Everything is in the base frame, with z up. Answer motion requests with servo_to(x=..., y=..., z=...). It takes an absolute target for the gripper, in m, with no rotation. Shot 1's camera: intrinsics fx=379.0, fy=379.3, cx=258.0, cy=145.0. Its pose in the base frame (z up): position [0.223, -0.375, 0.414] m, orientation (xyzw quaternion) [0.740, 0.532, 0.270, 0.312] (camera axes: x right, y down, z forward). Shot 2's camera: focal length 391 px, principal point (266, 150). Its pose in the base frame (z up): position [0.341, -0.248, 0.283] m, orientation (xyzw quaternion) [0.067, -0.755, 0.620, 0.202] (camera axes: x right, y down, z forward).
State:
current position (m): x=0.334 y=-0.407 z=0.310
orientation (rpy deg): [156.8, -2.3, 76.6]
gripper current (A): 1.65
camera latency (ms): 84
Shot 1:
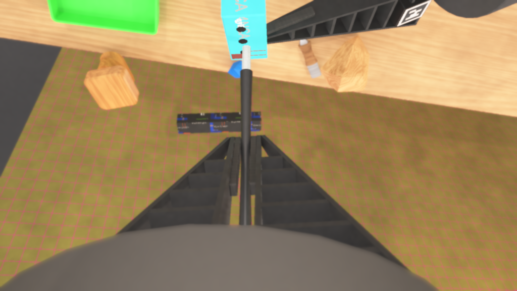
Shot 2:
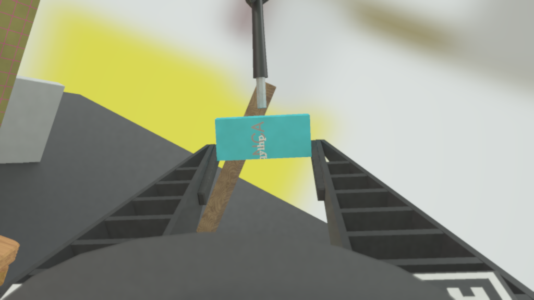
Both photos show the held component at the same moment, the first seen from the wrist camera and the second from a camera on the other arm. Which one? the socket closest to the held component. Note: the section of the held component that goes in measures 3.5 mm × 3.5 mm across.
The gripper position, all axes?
x=0.334 y=-0.407 z=0.310
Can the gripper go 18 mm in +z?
servo_to(x=0.334, y=-0.407, z=0.328)
